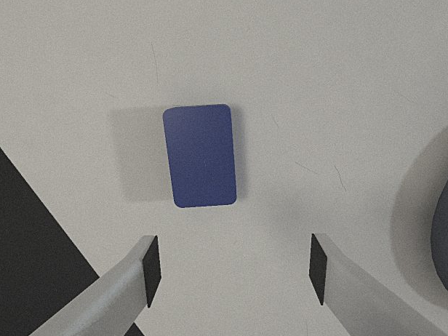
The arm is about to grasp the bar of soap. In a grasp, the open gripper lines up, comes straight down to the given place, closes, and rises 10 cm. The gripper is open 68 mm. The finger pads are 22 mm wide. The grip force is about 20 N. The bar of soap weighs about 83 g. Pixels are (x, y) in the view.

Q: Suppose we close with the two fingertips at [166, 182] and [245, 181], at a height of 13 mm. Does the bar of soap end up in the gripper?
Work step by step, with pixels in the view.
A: Way in: clear.
The fingers overlap it by 11 mm from their tips.
Width at the pads: 53 mm
Once gripped, the pads press on it head-on.
Weight: about 83 g
Center of mass: [202, 156], 23 mm horizontally from the middle of where it's gripped
The pads can hold that.
Answer: Yes.
